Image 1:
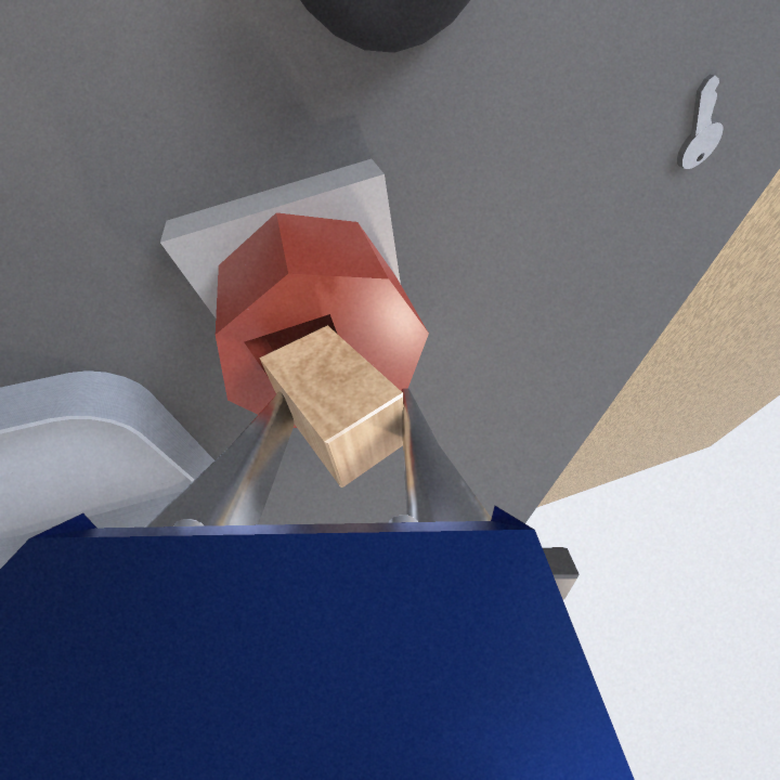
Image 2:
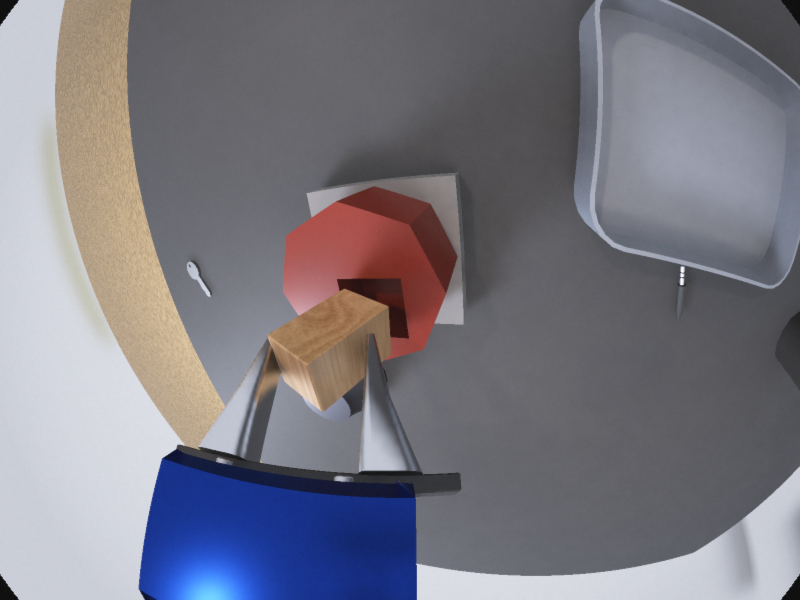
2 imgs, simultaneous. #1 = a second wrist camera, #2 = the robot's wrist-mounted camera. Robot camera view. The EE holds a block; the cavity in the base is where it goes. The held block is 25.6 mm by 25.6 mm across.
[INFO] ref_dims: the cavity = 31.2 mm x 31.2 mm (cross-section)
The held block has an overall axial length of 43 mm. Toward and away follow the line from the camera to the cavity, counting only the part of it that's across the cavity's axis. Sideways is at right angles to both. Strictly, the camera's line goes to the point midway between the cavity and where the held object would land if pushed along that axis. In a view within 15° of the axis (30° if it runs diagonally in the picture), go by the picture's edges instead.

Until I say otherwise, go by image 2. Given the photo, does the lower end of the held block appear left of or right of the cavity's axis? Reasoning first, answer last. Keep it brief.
Leading end at (368, 320), cavity at (373, 309)
Gap along the axis ≈ 7.0 mm
Pushed straight in, it lands at (374, 312)
Its miss has a component of 2.9 px right
Scale that way ≈ 2.14 px/mm
Offset = 2.9 / 2.14 = 1.4 mm
Answer: Right

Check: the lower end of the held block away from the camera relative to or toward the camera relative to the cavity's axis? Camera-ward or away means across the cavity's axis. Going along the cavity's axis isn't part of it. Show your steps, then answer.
Image 2: leading end at (368, 320), cavity at (373, 309)
Image 1: leading end at (303, 367), cavity at (303, 358)
Let g be the gap along the axis, d the offset away from image 2's camera, and s the offset to the right in image 2
s ≈ 1.3 mm
In image 2 it looks 5.4 mm out along the axis: 0.61 g + 0.79 d - 0.01 s = 5.4
In image 1 it looks 3.3 mm out along the axis: 0.68 g - 0.66 d - 0.33 s = 3.3
Solving: g = 6.9 mm, d = 1.5 mm
Answer: Away

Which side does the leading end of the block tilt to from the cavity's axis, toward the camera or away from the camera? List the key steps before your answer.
If it were straight, the block would be seen about 40° from end-on
It's seen about 55° from end-on
Its tail end leans 55 - 40 = 15° away from the camera, so its leading end points toward the camera
Answer: Toward

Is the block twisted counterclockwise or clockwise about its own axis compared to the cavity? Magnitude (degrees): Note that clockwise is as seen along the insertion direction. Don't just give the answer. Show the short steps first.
Across its leading end, its midline runs from (349, 311) to (389, 330)
Matched to the cavity, that would run from (350, 314) to (389, 327)
So it's rolled about 7° clockwise
Answer: Clockwise, 7 degrees

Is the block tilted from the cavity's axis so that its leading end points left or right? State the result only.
Right
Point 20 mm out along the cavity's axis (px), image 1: (310, 397)
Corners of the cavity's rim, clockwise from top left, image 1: (243, 342), (330, 314), (351, 371), (280, 395)
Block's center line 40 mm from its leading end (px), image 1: (365, 437)
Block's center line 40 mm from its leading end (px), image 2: (299, 370)
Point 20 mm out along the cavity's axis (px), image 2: (356, 333)
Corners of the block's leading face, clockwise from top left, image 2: (346, 289), (388, 306), (391, 351), (352, 332)
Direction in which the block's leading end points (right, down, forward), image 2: [0.60, -0.44, 0.67]
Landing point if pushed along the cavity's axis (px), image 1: (301, 354)

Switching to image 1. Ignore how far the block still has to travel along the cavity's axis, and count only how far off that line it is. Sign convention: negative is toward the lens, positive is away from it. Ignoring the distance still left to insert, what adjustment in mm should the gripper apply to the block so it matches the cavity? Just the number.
1.9
